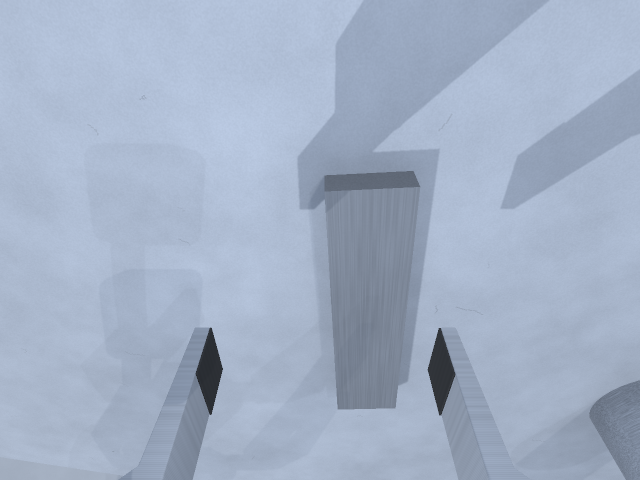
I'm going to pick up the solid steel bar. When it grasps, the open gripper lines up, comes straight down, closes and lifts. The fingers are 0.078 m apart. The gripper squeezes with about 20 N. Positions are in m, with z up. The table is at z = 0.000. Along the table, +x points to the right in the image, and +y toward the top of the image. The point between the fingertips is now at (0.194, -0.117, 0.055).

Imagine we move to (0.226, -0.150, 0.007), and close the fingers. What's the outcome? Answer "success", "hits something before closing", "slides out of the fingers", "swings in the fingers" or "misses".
success

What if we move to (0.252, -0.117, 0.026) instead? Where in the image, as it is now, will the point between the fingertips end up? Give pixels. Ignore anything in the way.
(462, 293)

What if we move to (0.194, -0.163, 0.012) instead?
(324, 336)

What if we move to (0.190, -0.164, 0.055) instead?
(315, 417)
